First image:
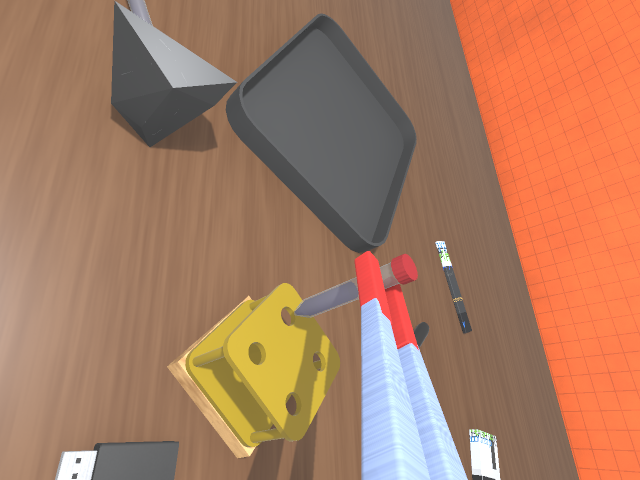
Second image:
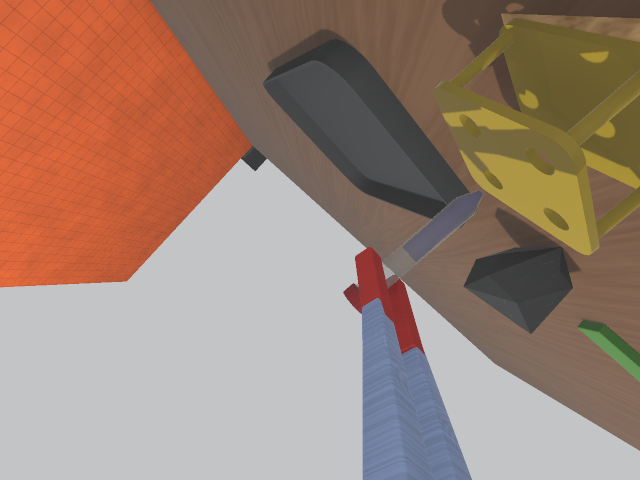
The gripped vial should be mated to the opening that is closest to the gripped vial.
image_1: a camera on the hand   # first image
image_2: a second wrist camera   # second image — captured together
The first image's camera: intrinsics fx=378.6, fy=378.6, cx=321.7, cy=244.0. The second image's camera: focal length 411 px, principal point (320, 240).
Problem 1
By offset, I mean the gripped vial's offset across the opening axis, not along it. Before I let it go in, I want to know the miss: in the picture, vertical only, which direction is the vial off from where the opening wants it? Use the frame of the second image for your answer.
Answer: Down
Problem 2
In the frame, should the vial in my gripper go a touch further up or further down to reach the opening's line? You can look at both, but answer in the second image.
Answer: up
